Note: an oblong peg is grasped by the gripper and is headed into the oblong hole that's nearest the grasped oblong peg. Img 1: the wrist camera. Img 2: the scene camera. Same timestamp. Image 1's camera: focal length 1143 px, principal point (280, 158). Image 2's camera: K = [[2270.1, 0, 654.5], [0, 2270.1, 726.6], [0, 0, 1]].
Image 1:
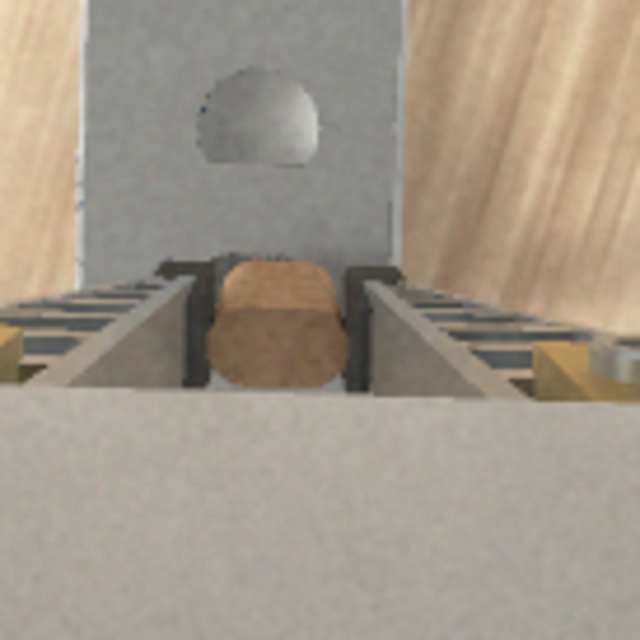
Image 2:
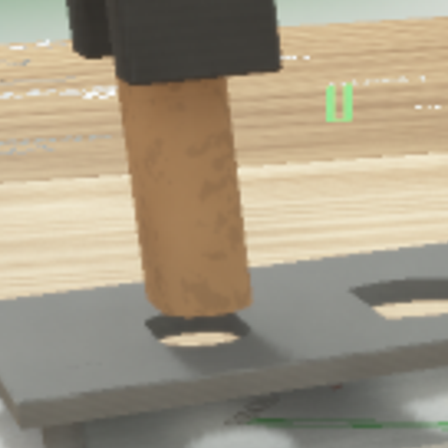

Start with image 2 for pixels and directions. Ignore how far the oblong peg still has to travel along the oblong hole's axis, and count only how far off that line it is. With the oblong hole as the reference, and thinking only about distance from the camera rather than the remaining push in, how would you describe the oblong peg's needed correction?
Further from the camera
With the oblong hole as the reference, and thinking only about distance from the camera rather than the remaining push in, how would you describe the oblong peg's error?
Closer to the camera than the target
